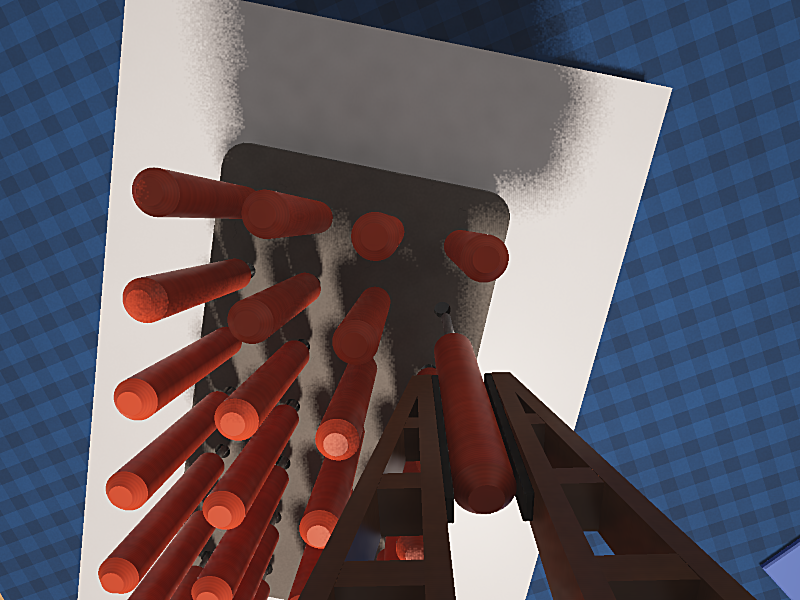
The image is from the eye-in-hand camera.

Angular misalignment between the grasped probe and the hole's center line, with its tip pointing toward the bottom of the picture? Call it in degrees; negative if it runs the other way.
-9.0
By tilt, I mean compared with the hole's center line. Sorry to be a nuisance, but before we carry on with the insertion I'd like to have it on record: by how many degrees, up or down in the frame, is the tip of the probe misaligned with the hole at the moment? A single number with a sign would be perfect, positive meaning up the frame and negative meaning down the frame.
+9.0°
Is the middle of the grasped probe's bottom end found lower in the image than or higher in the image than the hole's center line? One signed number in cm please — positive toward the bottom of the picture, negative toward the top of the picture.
-0.13
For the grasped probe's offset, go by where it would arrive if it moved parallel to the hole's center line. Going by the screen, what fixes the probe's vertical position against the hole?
Bring it lower
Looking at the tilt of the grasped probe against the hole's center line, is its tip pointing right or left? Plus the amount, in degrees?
left, 0.7°
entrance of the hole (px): (442, 309)
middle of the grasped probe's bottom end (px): (444, 312)
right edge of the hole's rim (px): (450, 309)
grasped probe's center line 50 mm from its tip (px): (467, 413)
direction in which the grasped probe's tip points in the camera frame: [0.02, -0.32, 0.95]
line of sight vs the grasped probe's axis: 21.1°
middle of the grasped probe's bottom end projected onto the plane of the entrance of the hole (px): (442, 305)
